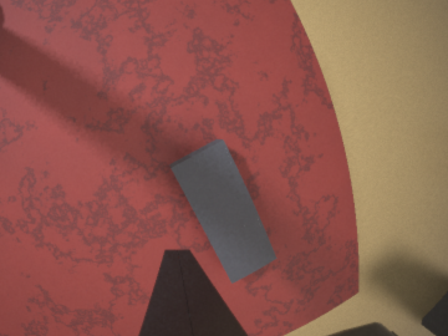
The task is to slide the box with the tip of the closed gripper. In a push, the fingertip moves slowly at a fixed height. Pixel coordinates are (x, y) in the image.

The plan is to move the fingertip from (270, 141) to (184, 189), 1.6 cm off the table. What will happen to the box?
It slides, and turns counterclockwise by about 40° (seen from above).
